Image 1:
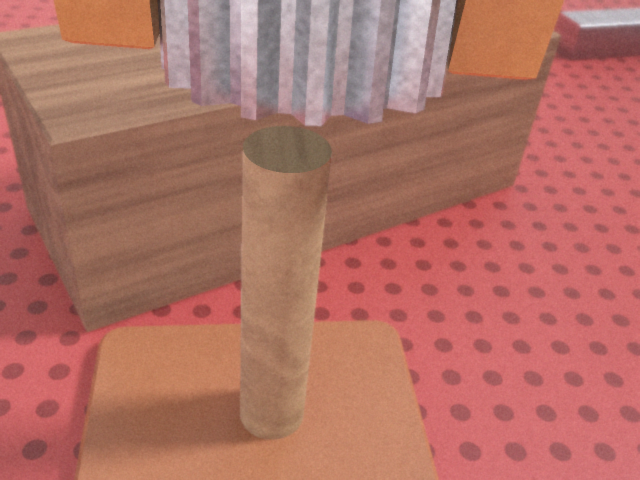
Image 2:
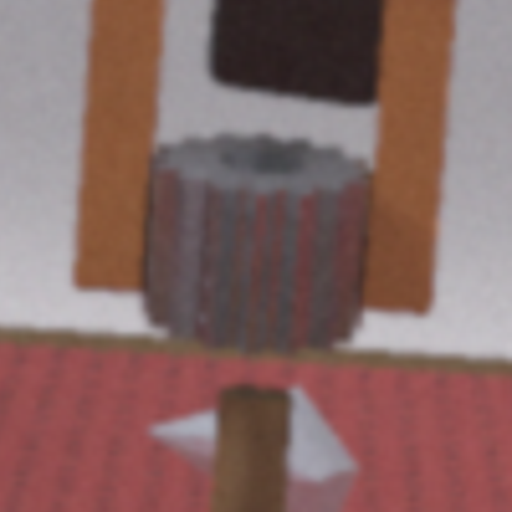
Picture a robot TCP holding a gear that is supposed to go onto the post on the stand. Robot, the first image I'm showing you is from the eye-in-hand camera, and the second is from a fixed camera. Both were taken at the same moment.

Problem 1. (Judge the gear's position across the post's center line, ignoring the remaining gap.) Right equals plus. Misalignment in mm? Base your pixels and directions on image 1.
1.4 mm

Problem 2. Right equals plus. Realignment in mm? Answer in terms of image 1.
-1.4 mm

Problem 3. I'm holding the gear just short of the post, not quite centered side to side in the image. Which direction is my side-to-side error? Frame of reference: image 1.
Rightward.

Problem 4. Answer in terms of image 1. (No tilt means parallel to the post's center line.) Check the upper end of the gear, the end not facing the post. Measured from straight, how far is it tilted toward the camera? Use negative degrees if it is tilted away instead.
-7°
